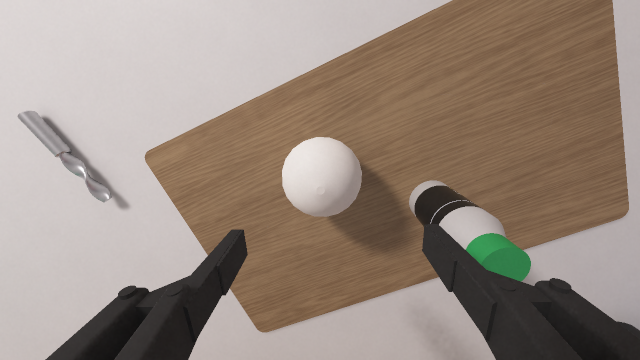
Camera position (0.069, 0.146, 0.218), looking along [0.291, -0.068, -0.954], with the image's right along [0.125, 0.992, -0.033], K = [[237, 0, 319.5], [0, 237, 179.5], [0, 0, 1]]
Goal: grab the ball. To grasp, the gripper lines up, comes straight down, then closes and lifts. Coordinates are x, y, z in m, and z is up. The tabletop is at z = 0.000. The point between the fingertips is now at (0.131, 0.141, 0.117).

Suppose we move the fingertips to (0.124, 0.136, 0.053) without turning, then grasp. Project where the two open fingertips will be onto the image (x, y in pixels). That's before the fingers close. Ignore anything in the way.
(265, 188) and (382, 184)

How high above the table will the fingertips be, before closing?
0.053 m

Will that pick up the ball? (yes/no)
no

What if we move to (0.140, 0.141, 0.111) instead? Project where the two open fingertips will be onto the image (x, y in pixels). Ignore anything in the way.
(253, 250) and (418, 247)

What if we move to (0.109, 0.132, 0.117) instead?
(218, 202) and (404, 196)

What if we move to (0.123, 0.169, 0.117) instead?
(300, 223) and (486, 218)

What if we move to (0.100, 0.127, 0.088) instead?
(228, 170) and (379, 165)
